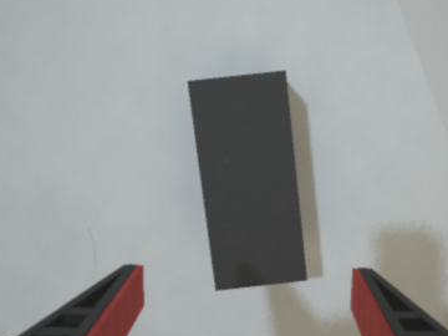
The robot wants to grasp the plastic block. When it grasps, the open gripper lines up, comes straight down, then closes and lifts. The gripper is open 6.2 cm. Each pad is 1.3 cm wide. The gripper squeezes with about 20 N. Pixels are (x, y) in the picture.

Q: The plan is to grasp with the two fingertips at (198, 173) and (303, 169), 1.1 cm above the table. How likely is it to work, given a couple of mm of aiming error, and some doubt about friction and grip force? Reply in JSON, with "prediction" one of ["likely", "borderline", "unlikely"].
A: {"prediction": "likely"}
